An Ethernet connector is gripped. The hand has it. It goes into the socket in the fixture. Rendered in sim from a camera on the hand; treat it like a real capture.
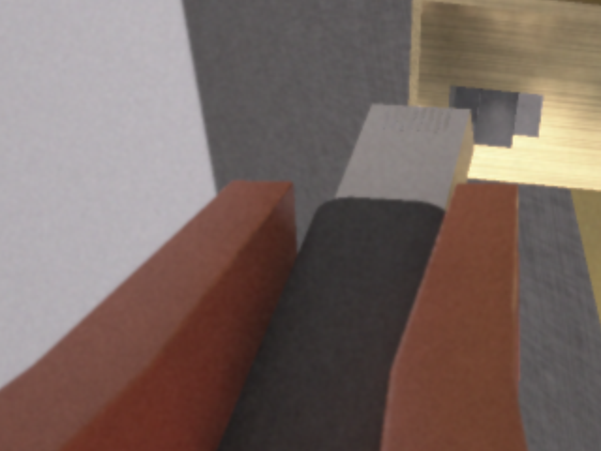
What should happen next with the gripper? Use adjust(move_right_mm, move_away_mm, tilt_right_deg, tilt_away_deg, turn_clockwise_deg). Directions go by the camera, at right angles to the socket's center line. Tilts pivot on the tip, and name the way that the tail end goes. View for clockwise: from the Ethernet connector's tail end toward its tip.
adjust(8.1, 1.1, 2, -9, 7)
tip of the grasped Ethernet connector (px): [424, 124]
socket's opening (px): [495, 112]
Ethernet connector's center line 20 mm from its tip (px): [377, 274]
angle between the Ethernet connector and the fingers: 24 degrees
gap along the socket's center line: 6 mm
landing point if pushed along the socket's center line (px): [434, 92]
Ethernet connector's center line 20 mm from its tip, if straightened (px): [387, 255]
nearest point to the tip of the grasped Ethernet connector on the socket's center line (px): [489, 144]
